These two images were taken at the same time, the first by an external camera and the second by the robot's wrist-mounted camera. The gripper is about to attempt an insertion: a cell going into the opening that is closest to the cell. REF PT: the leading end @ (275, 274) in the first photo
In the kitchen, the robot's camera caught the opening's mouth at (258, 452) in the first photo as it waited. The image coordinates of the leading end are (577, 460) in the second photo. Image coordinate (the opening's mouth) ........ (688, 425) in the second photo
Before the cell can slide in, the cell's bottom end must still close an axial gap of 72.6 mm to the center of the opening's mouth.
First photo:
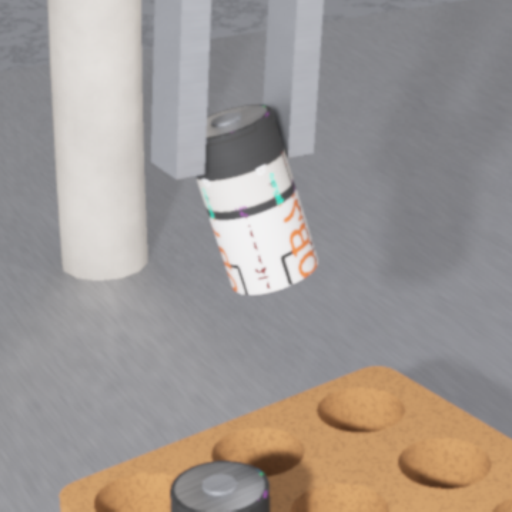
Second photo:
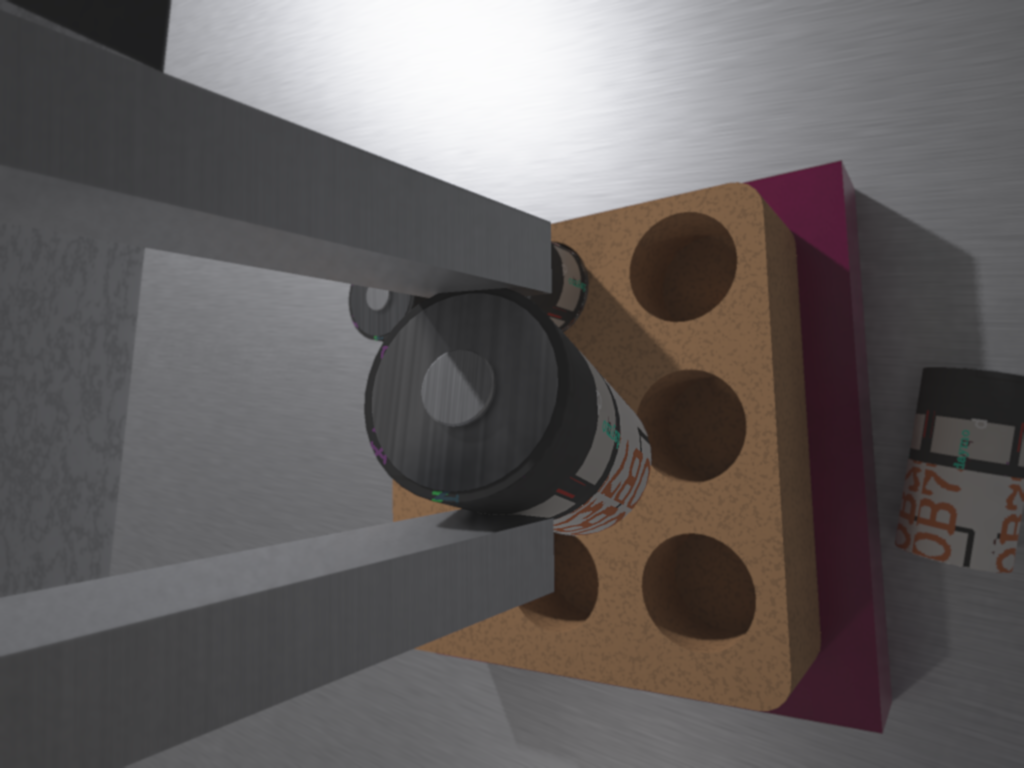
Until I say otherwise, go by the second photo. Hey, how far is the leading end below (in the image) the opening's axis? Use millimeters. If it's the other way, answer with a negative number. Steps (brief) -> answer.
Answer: Leading end at (577, 460), opening at (688, 425)
Gap along the axis ≈ 72.6 mm
Pushed straight in, it lands at (687, 455)
Its miss has a component of 29.3 px toward the bottom of the picture
Scale that way ≈ 3.23 px/mm
Offset = 29.3 / 3.23 = 9.1 mm
Answer: 9.1
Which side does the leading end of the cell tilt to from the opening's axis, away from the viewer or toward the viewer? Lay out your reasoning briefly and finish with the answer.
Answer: Leading end at (577, 460)
50 mm back along its center line: (489, 406)
If it were straight, that would be at (433, 466)
The difference has a component of 48.6 px toward the viewer
At about 4.93 px/mm, that's 48.6 / 4.93 = 9.9 mm
Its tail end leans asin(9.9 / 50) = 11° that way, so its leading end points away from the viewer
Answer: away
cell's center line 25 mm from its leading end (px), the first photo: (255, 212)
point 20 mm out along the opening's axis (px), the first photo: (257, 406)
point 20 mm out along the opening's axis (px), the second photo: (664, 424)
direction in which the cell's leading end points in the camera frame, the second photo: [0.36, 0.27, 0.89]
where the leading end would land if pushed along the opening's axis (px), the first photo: (278, 445)
